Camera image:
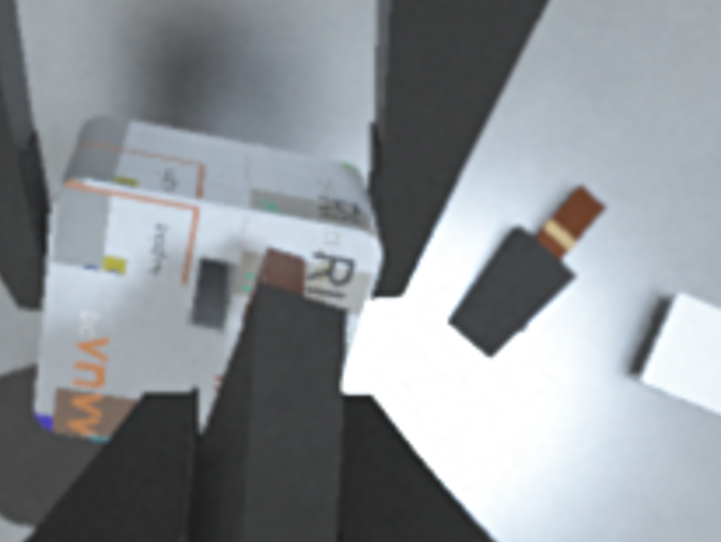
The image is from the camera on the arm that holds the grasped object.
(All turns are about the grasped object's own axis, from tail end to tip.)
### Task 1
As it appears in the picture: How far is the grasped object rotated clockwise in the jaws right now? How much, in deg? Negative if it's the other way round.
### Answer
18
